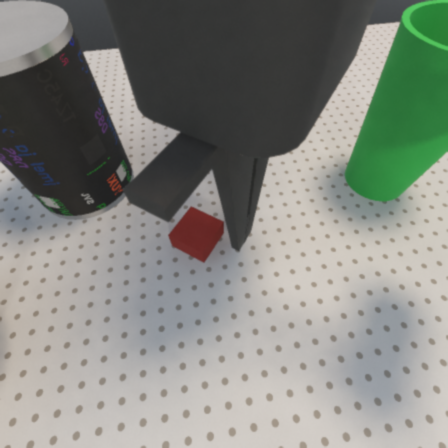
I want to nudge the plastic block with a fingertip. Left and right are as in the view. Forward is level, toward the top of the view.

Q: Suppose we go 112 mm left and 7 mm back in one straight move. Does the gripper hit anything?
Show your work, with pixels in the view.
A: Path of the gripper's tip: [241, 240] to [71, 250]
Height above the table: 11 mm to 11 mm
After 16 mm, a finger hits the plastic block at [214, 237].
Answer: Yes.
